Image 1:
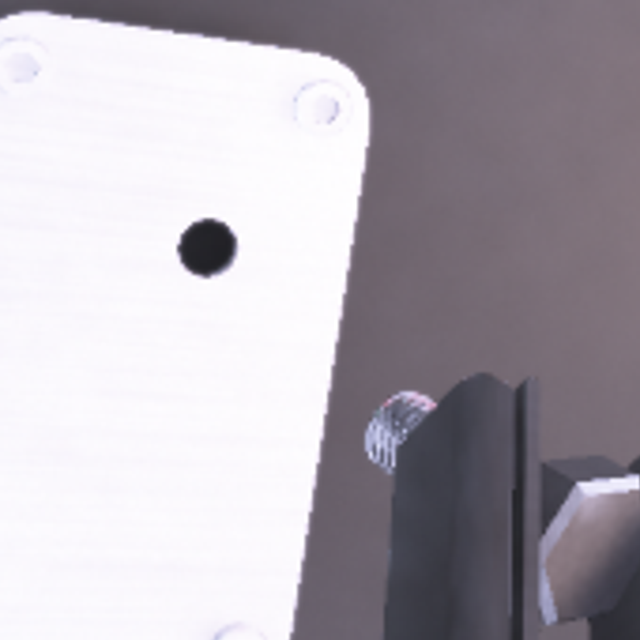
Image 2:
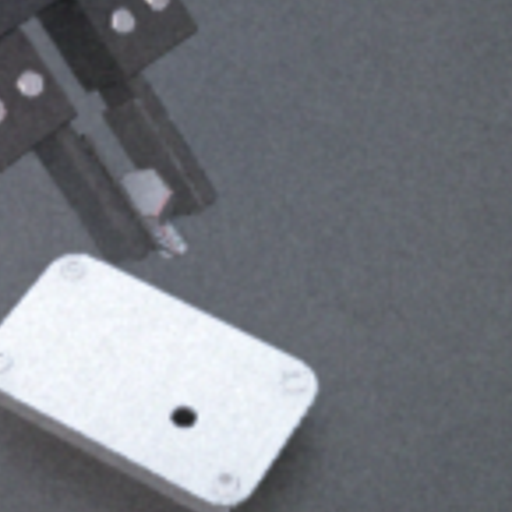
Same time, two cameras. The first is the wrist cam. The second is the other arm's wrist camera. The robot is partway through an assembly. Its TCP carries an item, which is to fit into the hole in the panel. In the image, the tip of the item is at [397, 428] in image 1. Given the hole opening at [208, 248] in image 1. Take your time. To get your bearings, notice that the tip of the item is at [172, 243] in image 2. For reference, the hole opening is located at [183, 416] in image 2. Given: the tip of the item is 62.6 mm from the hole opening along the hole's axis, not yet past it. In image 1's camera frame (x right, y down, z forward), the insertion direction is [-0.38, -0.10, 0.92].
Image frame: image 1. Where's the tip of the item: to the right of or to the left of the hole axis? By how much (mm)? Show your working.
Leading end at [397, 428], hole at [208, 248]
Gap along the axis ≈ 62.6 mm
Pushed straight in, it lands at [234, 268]
Its miss has a component of 26.2 px right
Scale that way ≈ 9.65 px/mm
Offset = 26.2 / 9.65 = 2.7 mm
Answer: 2.7 mm right

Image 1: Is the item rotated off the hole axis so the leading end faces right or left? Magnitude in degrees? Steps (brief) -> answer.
Leading end at [397, 428]
20 mm back along its center line: [583, 544]
If it were straight, that would be at [488, 518]
The difference has a component of 103.4 px right
At about 15.39 px/mm, that's 103.4 / 15.39 = 6.7 mm
Its tail end leans asin(6.7 / 20) = 20° that way, so its leading end points left
Answer: 20° left

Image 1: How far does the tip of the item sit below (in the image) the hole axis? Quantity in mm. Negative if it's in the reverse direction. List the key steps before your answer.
Leading end at [397, 428], hole at [208, 248]
Gap along the axis ≈ 62.6 mm
Pushed straight in, it lands at [234, 268]
Its miss has a component of 21.9 px toward the bottom of the picture
Scale that way ≈ 9.4 px/mm
Offset = 21.9 / 9.4 = 2.3 mm
Answer: 2.3

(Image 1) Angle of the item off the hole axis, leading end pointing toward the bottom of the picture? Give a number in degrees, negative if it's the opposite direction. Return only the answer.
-9

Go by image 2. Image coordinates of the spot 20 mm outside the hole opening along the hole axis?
[185, 366]

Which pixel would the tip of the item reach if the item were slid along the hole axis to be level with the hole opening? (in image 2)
[169, 423]
